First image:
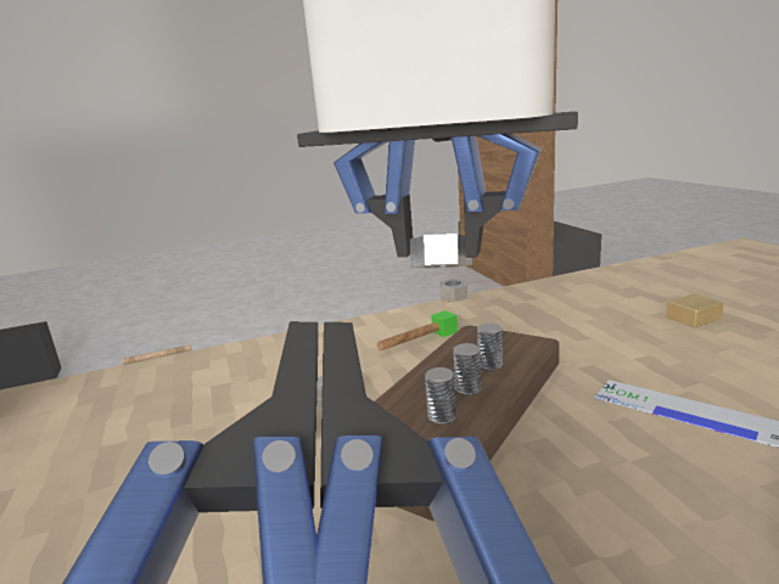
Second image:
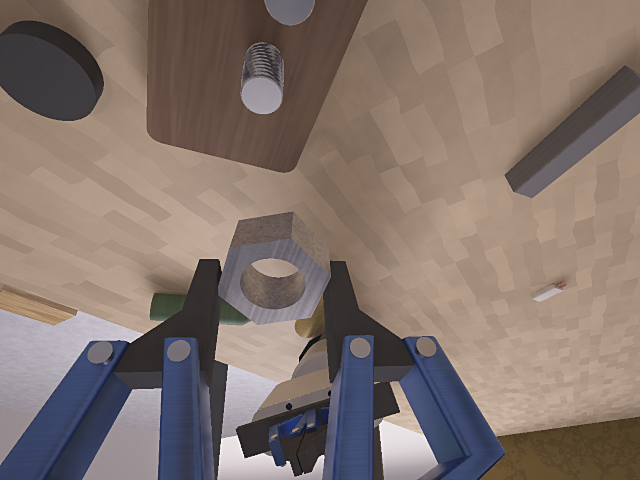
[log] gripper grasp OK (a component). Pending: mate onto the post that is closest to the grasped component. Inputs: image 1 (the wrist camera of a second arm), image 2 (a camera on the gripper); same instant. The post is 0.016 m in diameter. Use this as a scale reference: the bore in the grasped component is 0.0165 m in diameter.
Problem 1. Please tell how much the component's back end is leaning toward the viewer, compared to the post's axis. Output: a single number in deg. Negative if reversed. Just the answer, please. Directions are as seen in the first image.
-21
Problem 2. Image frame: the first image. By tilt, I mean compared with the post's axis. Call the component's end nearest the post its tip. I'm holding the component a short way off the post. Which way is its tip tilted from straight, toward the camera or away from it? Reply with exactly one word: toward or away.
toward
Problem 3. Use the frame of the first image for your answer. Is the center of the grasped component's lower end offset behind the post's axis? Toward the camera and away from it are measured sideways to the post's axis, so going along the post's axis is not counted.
No
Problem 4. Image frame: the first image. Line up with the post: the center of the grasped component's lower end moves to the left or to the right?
Left
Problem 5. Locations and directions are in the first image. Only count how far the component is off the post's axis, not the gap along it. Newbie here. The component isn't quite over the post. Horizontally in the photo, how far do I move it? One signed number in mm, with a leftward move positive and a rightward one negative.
+4.0 mm
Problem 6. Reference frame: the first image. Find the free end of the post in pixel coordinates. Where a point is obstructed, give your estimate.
(439, 373)
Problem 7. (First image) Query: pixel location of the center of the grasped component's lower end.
(441, 266)
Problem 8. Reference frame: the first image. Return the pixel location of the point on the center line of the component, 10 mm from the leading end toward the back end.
(440, 245)
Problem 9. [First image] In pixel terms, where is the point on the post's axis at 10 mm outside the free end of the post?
(438, 357)
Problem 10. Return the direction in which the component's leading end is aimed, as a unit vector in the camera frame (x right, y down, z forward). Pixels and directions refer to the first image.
[0.04, 1.00, -0.02]
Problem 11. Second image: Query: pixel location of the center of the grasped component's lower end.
(277, 254)
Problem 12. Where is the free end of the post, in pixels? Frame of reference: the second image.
(261, 96)
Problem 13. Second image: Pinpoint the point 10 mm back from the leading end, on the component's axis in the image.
(274, 276)
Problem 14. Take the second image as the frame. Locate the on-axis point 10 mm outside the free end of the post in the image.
(260, 112)
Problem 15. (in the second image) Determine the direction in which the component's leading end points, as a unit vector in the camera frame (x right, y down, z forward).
[-0.03, -0.53, 0.84]
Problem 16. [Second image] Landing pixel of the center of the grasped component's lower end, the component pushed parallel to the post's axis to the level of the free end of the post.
(279, 120)
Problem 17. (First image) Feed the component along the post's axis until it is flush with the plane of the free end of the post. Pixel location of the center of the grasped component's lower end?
(447, 383)
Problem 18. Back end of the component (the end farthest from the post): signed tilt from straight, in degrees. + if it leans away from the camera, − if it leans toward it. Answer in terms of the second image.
-20°
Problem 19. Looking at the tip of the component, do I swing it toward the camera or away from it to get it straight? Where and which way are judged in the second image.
Toward
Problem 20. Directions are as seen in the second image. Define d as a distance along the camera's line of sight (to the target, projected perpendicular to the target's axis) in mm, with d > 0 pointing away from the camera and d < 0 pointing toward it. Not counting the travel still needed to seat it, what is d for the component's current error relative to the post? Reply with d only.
9.5
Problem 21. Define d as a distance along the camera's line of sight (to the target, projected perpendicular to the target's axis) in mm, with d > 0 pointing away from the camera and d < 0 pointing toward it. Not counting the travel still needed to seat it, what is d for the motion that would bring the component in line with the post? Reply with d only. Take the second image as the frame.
-9.5
